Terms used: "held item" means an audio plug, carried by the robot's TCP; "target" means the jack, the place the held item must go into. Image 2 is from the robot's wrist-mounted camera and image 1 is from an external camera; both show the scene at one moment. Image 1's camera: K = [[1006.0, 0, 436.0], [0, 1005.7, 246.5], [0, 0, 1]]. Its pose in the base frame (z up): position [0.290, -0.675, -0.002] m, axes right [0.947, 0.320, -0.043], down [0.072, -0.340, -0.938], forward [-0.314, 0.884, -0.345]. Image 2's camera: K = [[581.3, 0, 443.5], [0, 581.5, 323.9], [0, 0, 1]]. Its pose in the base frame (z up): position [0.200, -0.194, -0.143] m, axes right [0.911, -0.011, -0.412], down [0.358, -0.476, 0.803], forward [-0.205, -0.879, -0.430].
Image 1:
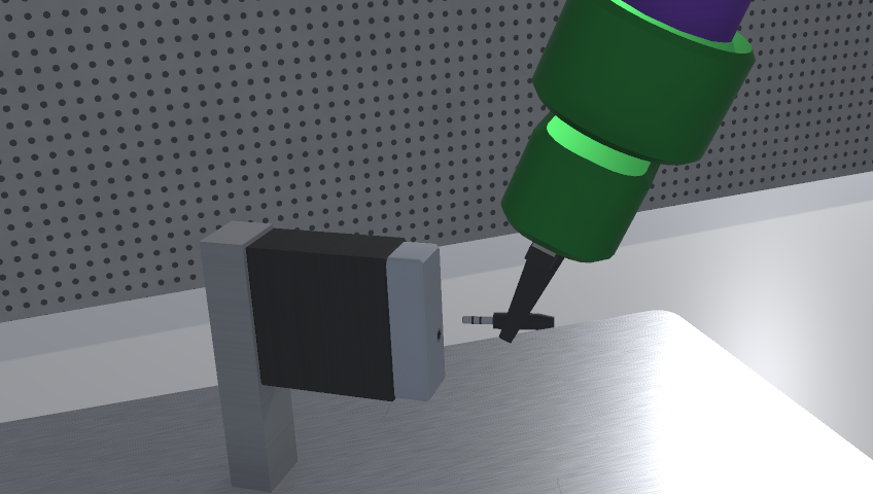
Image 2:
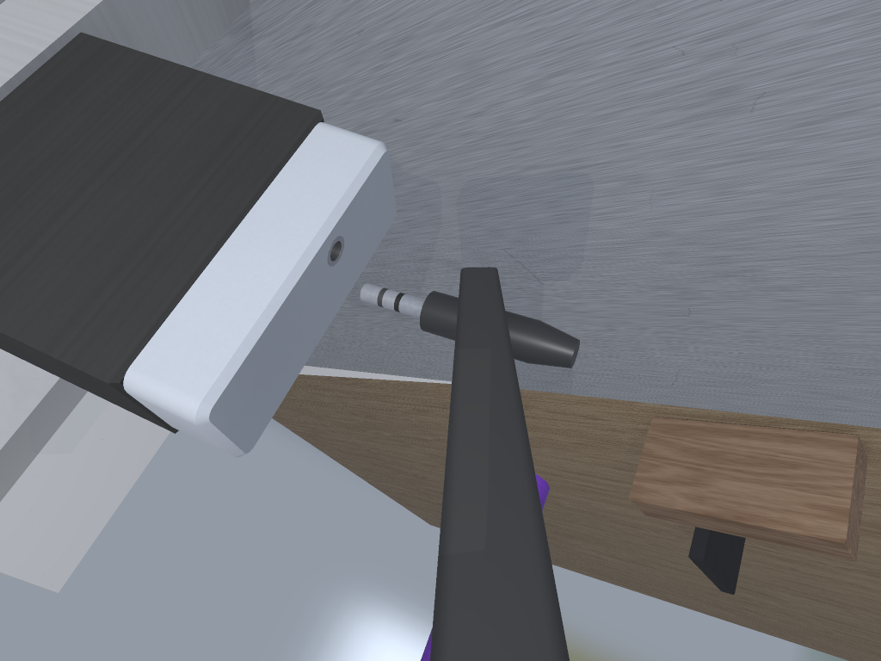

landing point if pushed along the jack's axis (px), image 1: [440, 317]
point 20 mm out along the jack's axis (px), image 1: [481, 339]
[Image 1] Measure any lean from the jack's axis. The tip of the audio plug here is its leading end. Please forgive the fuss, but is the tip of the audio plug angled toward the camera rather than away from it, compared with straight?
Yes
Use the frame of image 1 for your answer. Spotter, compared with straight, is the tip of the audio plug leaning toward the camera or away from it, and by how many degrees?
Toward the camera, 9°
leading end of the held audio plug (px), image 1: [462, 319]
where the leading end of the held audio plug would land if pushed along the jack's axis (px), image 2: [314, 272]
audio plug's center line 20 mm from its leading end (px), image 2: [460, 320]
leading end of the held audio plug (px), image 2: [362, 291]
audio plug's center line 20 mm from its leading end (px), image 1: [507, 320]
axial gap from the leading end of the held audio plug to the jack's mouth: 10.5 mm
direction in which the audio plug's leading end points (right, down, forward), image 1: [-0.99, -0.01, 0.16]
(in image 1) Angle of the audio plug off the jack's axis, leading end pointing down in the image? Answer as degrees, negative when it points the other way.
4
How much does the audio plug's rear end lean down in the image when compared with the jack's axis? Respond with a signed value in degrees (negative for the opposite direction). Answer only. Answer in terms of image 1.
-4
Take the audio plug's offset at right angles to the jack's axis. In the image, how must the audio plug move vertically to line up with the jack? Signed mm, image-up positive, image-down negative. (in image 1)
-7.9 mm
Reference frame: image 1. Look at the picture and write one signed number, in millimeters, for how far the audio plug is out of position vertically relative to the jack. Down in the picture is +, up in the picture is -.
-7.9 mm
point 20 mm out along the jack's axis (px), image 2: [426, 285]
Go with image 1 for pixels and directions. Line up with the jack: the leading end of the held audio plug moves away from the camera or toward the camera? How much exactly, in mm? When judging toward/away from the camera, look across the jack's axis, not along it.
0.9 mm away
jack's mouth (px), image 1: [438, 335]
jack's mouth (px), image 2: [335, 251]
